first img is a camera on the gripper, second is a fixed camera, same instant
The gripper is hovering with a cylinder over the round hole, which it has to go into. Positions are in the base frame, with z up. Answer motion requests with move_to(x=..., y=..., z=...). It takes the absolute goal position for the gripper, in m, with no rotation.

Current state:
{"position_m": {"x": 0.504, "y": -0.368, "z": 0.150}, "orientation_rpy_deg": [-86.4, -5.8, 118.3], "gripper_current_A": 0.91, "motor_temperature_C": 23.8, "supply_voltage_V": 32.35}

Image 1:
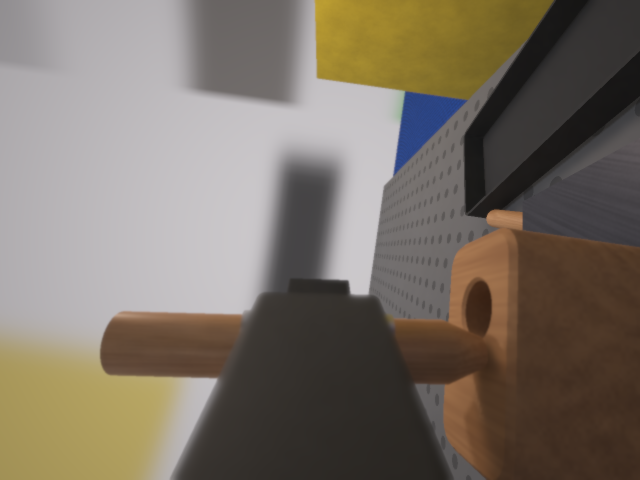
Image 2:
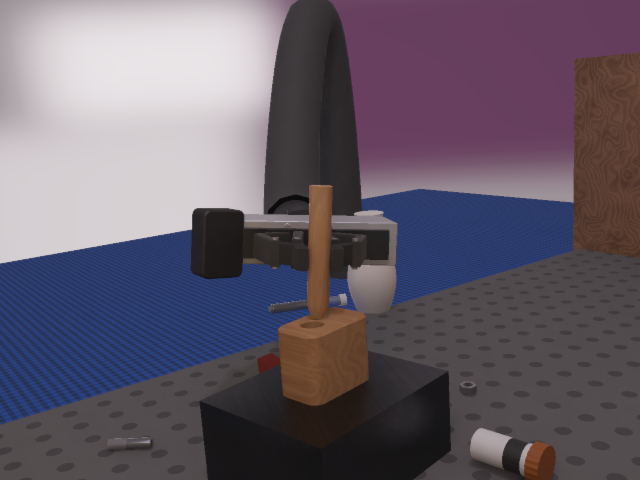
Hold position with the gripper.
move_to(x=0.504, y=-0.368, z=0.150)
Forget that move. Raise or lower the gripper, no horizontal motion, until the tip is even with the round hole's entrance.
move_to(x=0.504, y=-0.368, z=0.149)
